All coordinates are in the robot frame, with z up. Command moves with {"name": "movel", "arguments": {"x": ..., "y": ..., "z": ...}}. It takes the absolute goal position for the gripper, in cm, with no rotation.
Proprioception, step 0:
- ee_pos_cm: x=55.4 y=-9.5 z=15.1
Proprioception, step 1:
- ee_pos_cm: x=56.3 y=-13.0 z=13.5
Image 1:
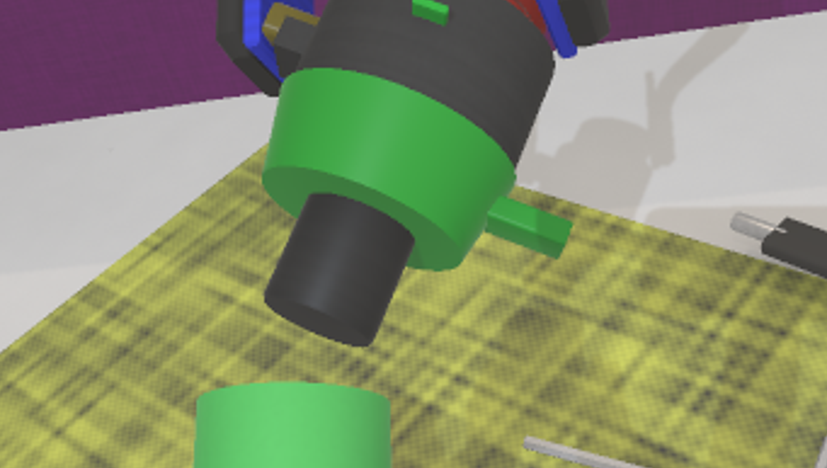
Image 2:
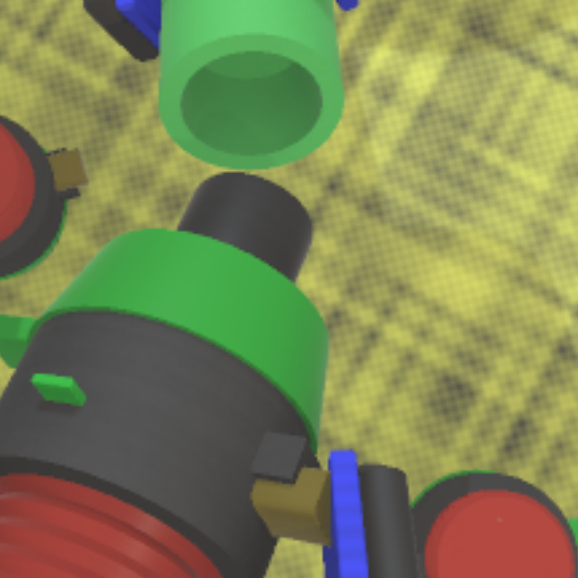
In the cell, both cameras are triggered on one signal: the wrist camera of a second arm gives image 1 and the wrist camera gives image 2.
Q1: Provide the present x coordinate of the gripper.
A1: 56.3
